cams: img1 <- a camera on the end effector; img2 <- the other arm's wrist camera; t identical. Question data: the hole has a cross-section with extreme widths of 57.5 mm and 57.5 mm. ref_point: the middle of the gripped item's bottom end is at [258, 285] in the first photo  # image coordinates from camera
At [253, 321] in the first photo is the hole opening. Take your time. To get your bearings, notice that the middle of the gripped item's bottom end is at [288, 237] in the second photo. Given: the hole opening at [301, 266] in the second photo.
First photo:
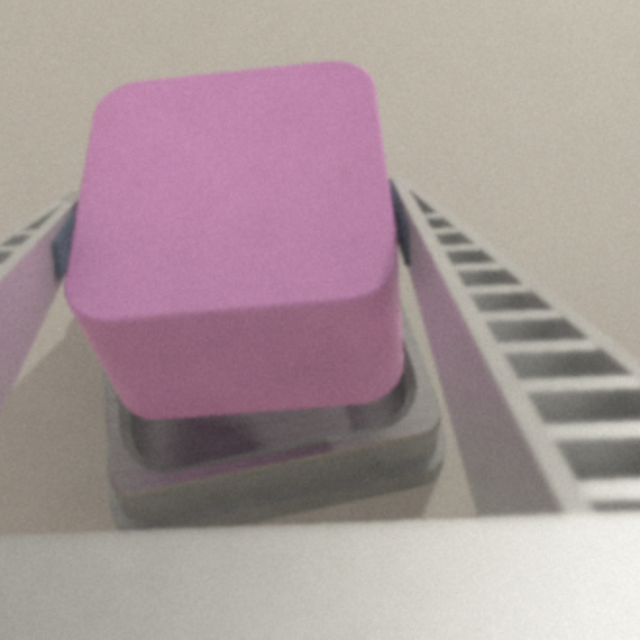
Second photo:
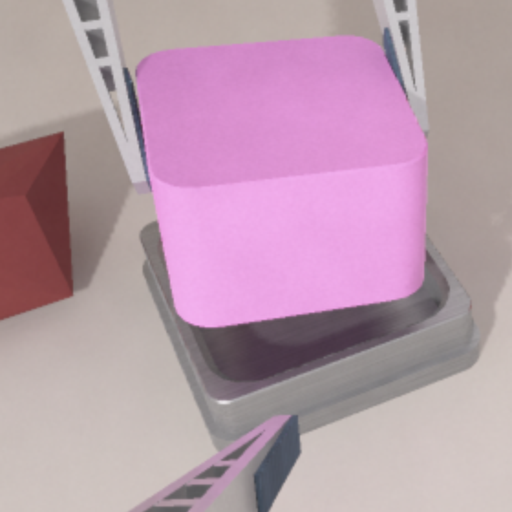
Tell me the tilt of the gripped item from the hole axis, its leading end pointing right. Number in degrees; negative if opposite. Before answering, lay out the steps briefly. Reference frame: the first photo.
Leading end at [258, 285]
30 mm back along its center line: [236, 199]
If it were straight, that would be at [249, 189]
The difference has a component of 13.9 px left
At about 5.3 px/mm, that's 13.9 / 5.3 = 2.6 mm
Its tail end leans asin(2.6 / 30) = 5° that way, so its leading end points right
So: 5

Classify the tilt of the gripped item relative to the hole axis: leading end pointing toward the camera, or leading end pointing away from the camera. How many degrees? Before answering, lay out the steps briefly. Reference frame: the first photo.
If it were straight, the gripped item would be seen about 37° from end-on
It's seen about 34° from end-on
Its tail end leans 37 - 34 = 3° toward the camera, so its leading end points away from the camera
So: away, 3°

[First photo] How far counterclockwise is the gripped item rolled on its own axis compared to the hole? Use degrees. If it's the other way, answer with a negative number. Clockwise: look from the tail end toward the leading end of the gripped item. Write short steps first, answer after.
Across its leading end, its midline runs from [128, 297] to [392, 274]
Matched to the hole, that would run from [128, 317] to [387, 254]
So it's rolled about 10° clockwise
So: -10

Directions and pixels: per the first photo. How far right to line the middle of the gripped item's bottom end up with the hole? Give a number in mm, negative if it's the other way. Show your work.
Leading end at [258, 285], hole at [253, 321]
Gap along the axis ≈ 11.3 mm
Pushed straight in, it lands at [261, 317]
Its miss has a component of 8.4 px right
Scale that way ≈ 4.52 px/mm
Offset = 8.4 / 4.52 = 1.9 mm
So: -1.9

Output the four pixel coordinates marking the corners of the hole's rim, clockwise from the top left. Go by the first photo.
[116, 245], [348, 204], [419, 413], [132, 471]

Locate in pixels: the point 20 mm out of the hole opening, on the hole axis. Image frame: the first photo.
[247, 265]

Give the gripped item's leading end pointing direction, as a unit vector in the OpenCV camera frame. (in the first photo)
[0.12, 0.68, 0.73]

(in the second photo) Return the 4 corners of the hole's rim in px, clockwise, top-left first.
[156, 231], [362, 168], [454, 303], [225, 386]

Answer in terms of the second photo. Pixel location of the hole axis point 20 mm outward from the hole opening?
[290, 206]

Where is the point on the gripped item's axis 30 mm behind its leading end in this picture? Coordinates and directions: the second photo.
[279, 130]

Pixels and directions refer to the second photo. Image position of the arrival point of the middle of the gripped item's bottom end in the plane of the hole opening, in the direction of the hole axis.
[295, 270]
